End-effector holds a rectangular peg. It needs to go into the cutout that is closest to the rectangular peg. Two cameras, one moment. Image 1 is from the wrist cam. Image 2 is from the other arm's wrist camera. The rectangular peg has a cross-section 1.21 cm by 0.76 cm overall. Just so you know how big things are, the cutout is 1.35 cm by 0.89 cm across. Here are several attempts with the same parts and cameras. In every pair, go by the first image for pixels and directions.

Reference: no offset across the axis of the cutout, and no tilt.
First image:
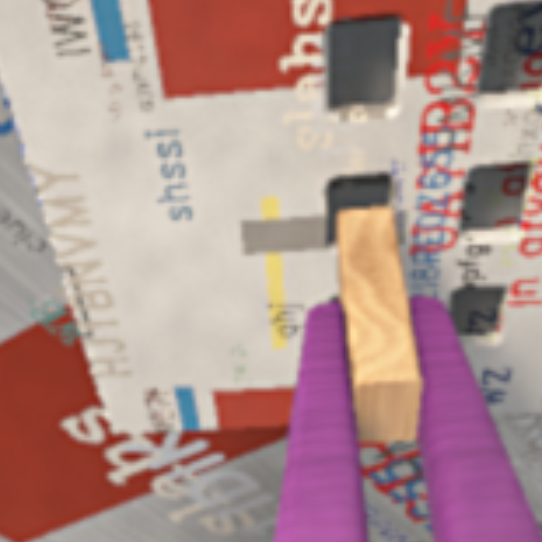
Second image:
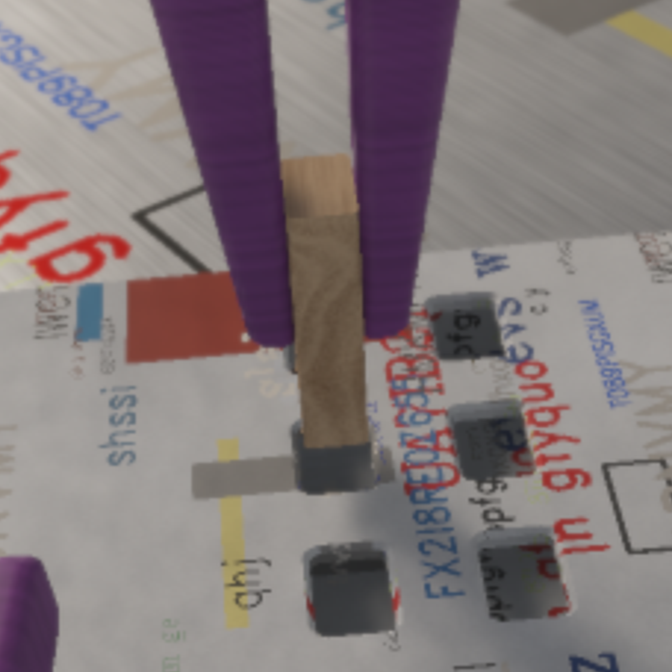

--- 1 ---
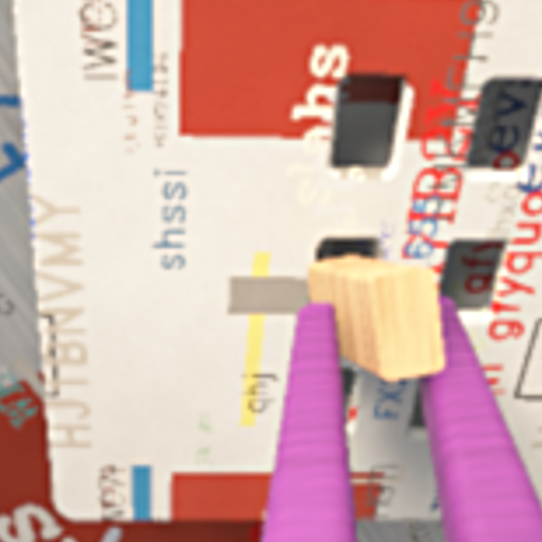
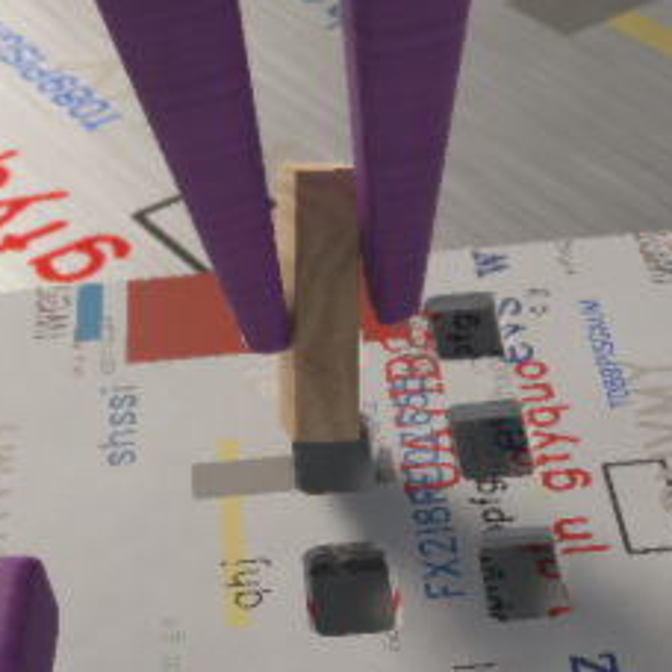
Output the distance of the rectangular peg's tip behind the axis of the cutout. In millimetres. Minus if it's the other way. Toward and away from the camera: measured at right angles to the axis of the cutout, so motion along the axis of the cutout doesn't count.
0.2

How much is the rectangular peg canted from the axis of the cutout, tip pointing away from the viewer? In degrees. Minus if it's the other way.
24

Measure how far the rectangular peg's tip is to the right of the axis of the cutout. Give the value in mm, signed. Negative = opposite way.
-2.2
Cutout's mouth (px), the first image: [345, 280]
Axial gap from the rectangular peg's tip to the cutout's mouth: 4.4 mm

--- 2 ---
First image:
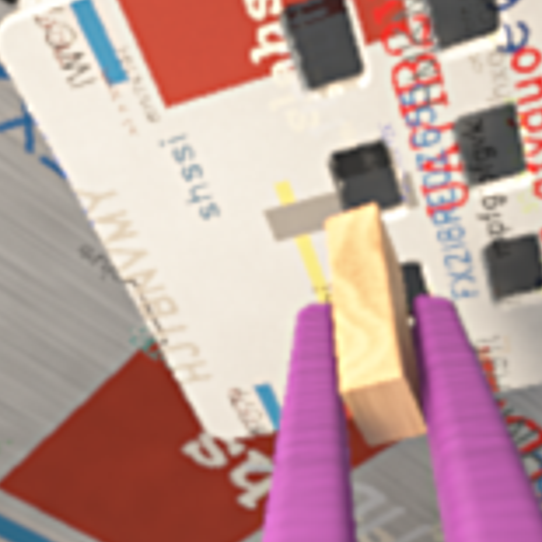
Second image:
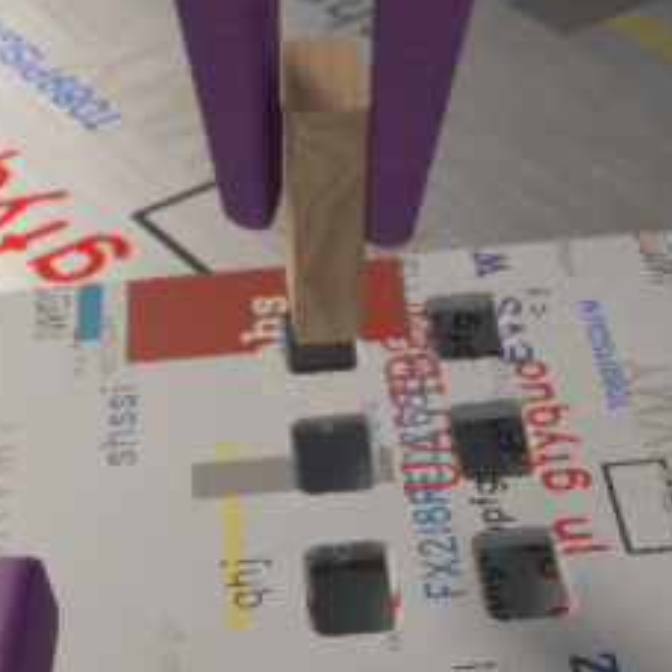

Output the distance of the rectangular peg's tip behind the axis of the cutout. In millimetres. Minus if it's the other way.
-2.8

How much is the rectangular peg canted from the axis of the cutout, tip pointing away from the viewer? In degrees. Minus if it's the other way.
-7

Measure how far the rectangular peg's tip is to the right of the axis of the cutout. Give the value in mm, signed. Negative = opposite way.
-0.9
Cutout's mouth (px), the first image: [368, 184]
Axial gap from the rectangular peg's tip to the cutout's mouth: 19.2 mm
